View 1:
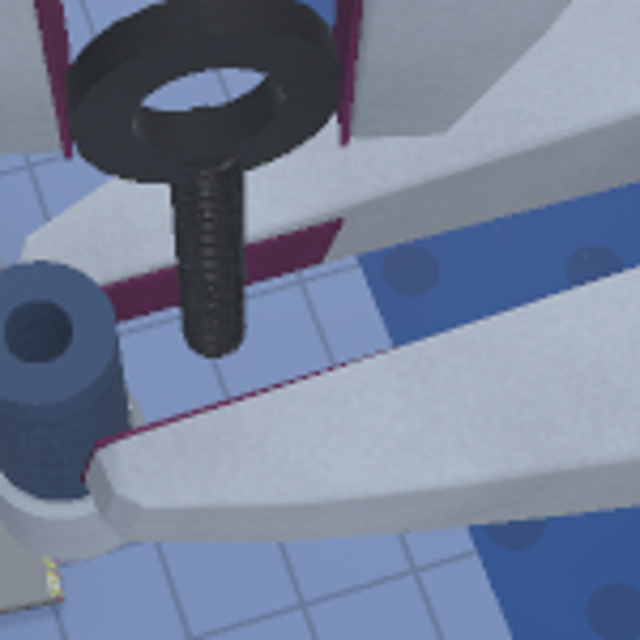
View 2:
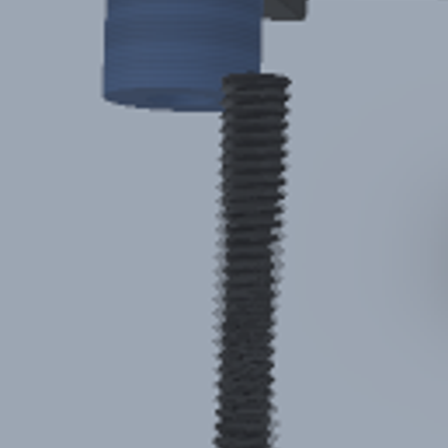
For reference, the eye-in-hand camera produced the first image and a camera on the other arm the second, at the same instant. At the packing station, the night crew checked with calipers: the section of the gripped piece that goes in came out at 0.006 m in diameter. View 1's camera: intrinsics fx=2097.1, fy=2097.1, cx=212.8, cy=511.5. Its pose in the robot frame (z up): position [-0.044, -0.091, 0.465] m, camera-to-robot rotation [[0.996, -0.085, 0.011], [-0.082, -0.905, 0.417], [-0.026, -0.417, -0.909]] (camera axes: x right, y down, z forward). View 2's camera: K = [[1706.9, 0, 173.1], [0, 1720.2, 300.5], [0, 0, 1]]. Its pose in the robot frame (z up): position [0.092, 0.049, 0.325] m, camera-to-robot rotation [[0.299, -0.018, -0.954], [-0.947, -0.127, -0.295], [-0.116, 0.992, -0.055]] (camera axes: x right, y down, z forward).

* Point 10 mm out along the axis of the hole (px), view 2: [176, 210]
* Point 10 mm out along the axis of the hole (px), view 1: [27, 282]
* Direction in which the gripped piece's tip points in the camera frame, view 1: [0.02, 0.34, 0.94]
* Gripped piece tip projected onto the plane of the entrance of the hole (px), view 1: [214, 331]
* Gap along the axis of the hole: 0.2 mm
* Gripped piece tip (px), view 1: [214, 330]
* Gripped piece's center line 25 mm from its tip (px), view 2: [245, 383]
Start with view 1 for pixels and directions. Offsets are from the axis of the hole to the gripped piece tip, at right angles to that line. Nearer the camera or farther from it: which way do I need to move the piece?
Farther from it.
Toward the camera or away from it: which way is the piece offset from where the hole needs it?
Toward
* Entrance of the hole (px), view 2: [181, 100]
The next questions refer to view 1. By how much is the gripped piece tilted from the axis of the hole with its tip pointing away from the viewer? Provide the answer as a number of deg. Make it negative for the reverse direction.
0
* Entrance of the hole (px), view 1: [38, 331]
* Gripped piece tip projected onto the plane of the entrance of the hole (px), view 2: [256, 76]
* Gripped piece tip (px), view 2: [256, 78]
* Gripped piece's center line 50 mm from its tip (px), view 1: [200, 23]
